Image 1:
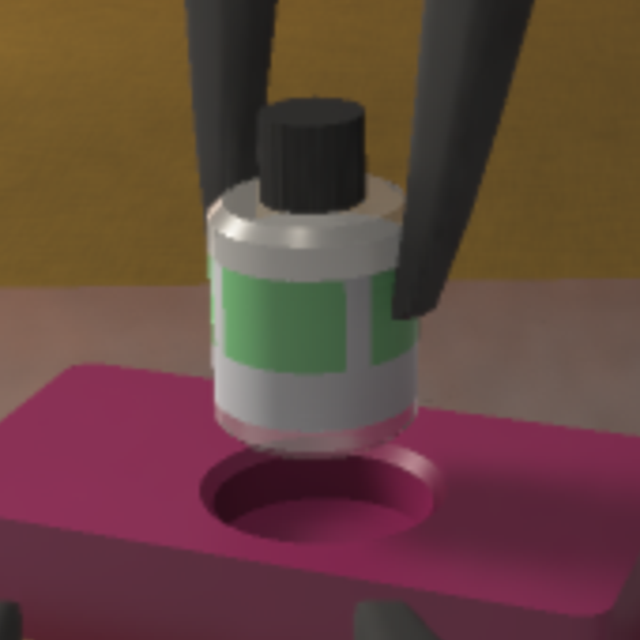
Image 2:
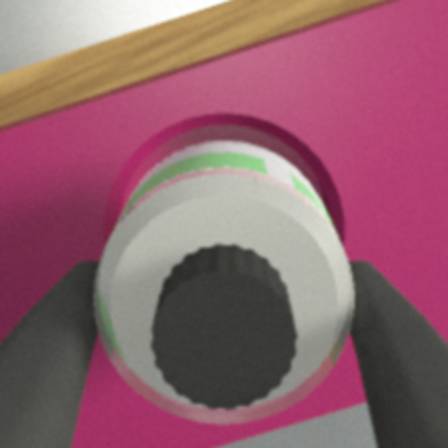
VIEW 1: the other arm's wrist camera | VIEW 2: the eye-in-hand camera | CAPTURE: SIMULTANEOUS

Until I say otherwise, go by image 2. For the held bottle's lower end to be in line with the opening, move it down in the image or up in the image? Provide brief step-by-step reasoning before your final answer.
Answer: Leading end at x=224, y=241, opening at x=224, y=233
Gap along the axis ≈ 10.9 mm
Pushed straight in, it lands at x=224, y=225
Its miss has a component of 8.0 px up in the image
Scale that way ≈ 6.48 px/mm
Offset = 8.0 / 6.48 = 1.2 mm
Answer: Down

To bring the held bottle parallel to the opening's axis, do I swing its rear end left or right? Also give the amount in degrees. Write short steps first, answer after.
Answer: Leading end at x=224, y=241
30 mm back along its center line: x=224, y=299
If it were straight, that would be at x=223, y=300
The difference has a component of 0.5 px right
At about 8.91 px/mm, that's 0.5 / 8.91 = 0.1 mm
Its rear end leans asin(0.1 / 30) = 0° that way
Answer: 0°
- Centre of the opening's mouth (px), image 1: x=322, y=487
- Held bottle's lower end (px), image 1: x=316, y=422
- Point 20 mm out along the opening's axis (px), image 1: x=321, y=360
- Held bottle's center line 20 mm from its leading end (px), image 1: x=314, y=290
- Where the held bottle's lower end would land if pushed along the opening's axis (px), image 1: x=317, y=490

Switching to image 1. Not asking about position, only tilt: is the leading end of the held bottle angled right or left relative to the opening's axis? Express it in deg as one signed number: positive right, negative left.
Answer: 0
